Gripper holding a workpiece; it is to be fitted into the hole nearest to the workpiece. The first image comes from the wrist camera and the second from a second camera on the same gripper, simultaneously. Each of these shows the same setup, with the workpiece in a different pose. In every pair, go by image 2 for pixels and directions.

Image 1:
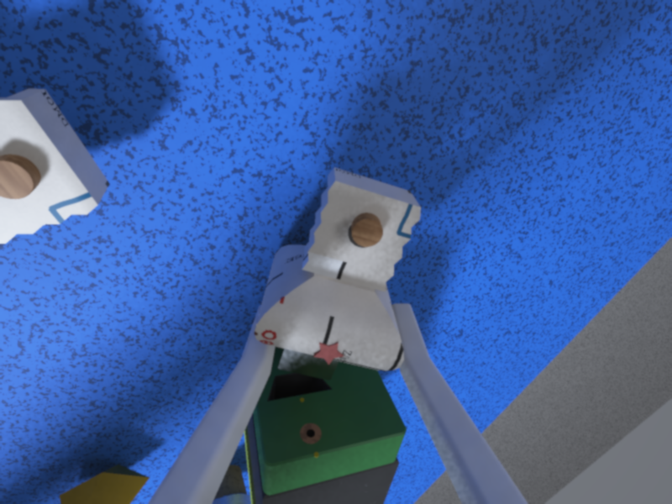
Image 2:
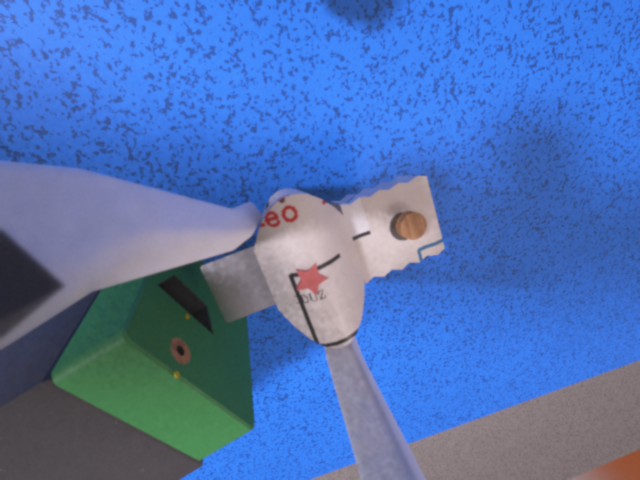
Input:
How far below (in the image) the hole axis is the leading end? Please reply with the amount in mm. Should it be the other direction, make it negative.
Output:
2
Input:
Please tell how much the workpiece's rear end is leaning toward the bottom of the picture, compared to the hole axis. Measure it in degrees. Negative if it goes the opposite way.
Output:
10
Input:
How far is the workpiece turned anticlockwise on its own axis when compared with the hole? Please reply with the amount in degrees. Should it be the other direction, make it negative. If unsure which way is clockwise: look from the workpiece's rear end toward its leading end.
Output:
-17
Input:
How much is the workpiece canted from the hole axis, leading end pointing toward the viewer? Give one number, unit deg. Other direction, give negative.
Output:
6

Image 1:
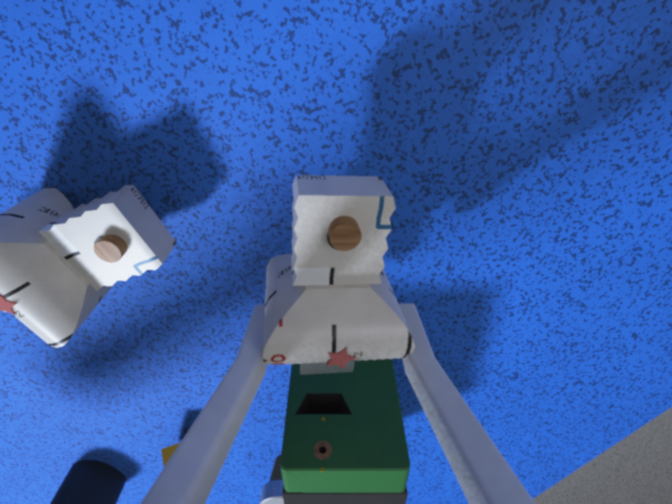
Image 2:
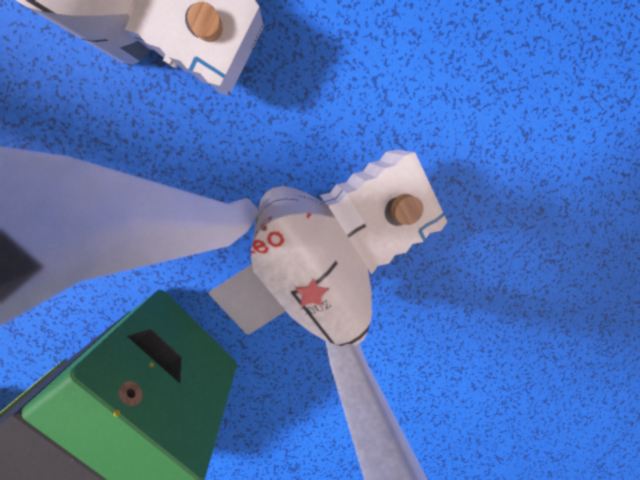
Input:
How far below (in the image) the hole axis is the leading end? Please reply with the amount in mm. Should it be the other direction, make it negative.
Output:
4
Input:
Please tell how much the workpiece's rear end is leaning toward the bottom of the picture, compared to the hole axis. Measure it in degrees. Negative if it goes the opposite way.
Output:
5
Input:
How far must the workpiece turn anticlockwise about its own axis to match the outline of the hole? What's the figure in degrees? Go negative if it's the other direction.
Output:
-7
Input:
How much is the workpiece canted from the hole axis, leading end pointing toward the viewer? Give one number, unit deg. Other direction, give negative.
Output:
1

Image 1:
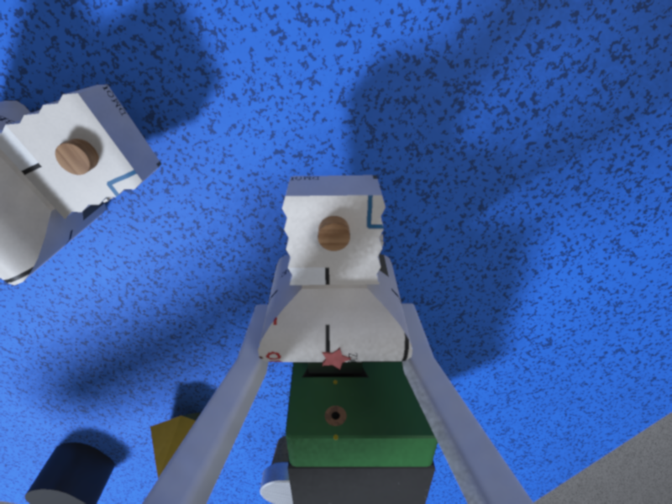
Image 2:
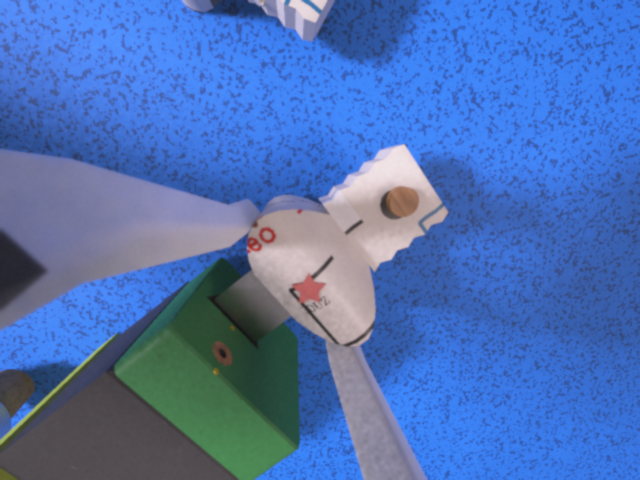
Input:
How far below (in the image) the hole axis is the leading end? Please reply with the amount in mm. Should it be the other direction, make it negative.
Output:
0
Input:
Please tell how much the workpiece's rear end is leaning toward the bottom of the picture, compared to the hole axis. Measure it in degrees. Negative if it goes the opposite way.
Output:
0
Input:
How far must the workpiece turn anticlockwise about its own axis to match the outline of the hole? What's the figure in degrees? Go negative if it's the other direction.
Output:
0
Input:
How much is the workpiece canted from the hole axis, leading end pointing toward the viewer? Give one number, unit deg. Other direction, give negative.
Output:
0

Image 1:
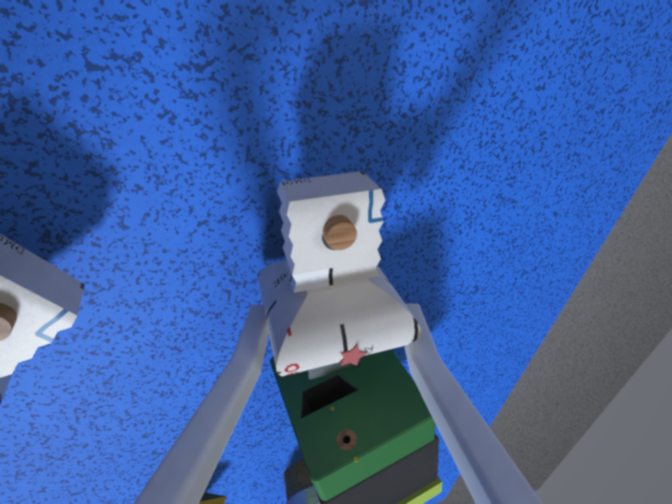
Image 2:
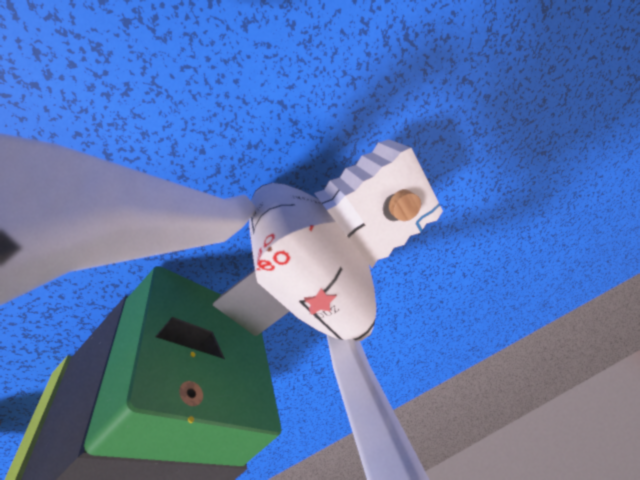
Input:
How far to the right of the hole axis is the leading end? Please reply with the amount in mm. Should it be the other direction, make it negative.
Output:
6
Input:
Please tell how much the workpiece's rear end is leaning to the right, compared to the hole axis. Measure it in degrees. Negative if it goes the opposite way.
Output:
8
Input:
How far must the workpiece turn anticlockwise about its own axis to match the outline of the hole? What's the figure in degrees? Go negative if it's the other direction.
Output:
6
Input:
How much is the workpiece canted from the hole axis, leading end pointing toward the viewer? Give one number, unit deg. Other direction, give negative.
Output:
5

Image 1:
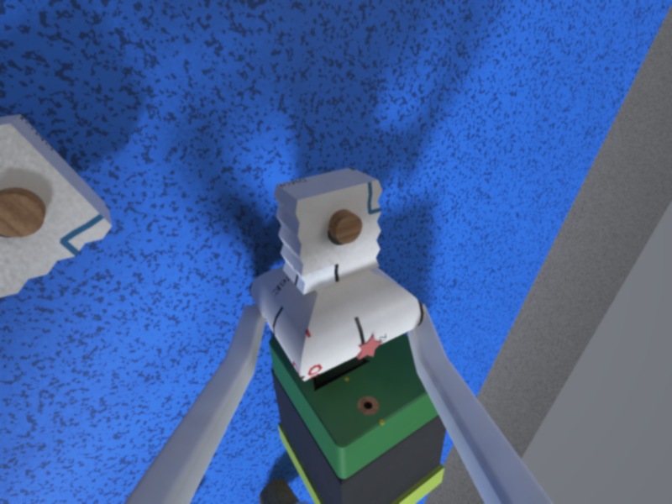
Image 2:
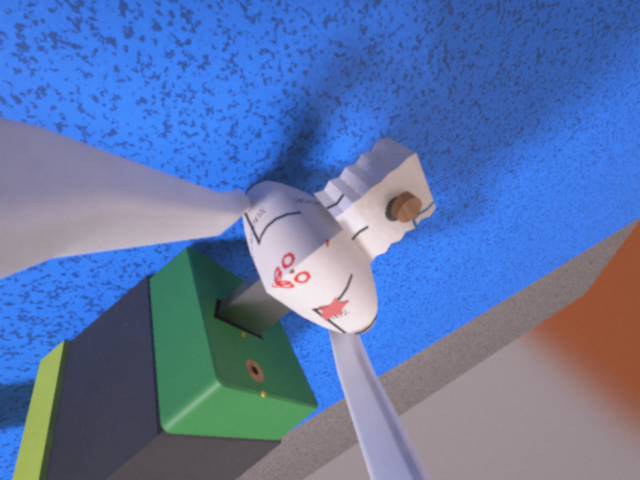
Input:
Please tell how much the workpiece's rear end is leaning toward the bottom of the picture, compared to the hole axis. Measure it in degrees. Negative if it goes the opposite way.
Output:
1
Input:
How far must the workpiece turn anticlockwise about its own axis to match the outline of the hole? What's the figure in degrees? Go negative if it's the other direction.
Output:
2
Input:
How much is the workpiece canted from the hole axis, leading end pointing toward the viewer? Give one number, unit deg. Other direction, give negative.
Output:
-1

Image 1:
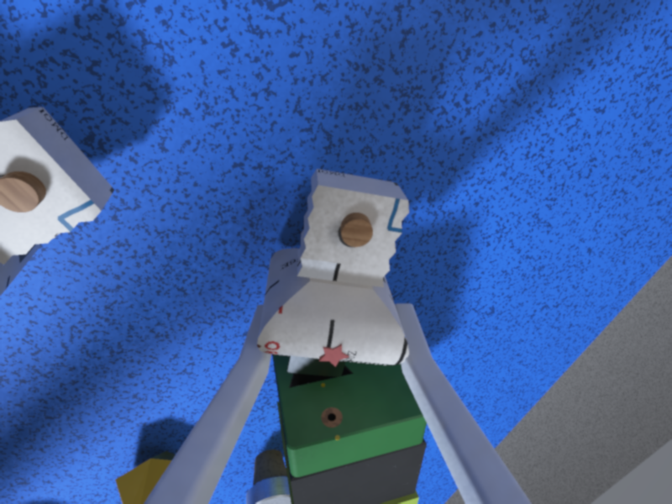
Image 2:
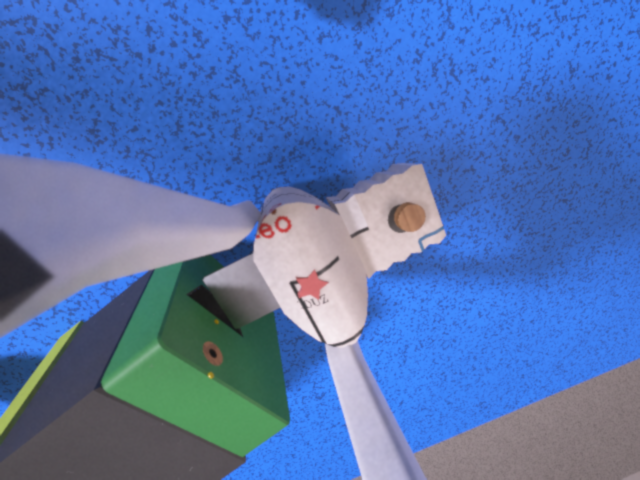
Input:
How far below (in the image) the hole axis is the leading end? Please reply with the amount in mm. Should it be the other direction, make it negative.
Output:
-2
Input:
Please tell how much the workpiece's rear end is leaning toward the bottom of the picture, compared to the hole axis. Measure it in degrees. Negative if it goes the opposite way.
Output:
11
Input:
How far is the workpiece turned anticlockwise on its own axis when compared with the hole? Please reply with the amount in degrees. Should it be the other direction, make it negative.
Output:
-11
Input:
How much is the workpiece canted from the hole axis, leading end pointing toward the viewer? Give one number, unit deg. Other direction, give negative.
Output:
6
